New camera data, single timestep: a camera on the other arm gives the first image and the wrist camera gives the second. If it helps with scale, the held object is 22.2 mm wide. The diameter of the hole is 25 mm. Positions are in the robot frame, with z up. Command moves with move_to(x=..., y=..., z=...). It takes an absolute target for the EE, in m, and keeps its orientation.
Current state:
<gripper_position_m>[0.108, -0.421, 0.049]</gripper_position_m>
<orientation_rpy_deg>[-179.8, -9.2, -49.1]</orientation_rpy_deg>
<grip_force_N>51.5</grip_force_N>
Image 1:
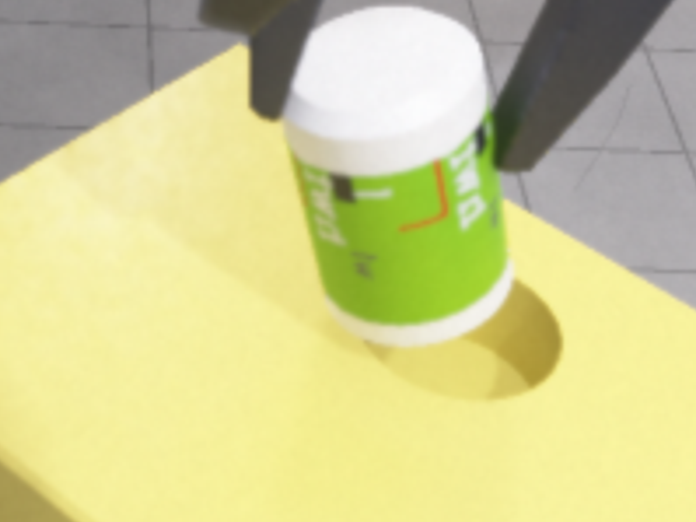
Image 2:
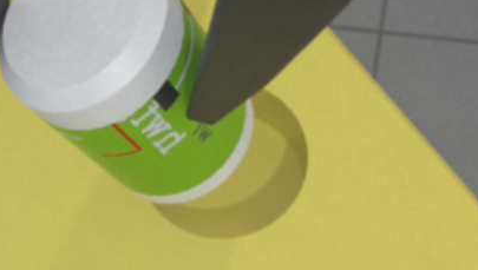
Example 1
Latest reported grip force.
51.5 N

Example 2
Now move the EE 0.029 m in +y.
move_to(x=0.108, y=-0.392, z=0.049)
